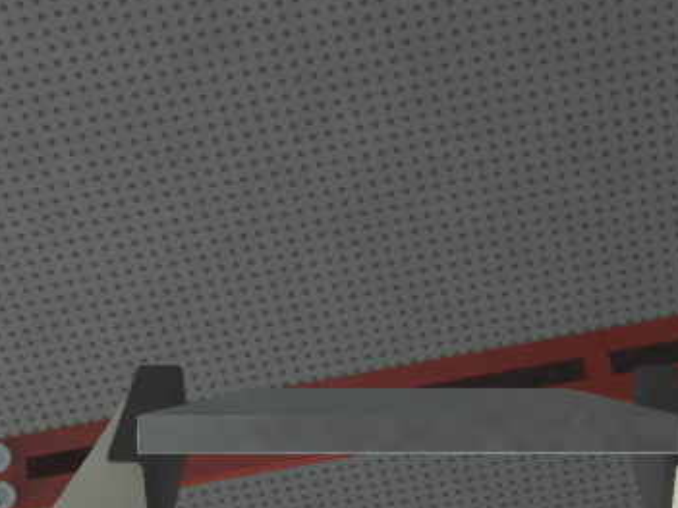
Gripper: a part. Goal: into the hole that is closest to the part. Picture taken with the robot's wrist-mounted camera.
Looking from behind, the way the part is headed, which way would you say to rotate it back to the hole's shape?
Counterclockwise.

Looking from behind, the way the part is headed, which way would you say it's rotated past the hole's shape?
Clockwise.

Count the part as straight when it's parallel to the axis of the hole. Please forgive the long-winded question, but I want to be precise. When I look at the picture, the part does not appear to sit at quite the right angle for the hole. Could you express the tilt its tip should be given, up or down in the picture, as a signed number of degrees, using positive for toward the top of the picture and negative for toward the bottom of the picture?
-2.2°

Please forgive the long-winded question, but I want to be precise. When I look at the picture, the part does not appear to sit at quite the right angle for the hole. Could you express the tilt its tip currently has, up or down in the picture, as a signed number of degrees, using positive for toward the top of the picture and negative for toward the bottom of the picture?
+2.2°

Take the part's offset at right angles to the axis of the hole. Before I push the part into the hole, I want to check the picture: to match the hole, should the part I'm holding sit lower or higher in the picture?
higher

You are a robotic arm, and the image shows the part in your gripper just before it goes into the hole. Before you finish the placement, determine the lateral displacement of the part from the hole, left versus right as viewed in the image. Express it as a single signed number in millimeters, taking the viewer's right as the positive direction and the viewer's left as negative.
-5 mm

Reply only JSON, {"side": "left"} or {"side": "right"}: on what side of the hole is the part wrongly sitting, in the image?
{"side": "left"}

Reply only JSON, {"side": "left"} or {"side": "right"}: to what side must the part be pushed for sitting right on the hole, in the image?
{"side": "right"}

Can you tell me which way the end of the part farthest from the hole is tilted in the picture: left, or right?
Right

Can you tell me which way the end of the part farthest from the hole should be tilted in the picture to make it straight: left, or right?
Left
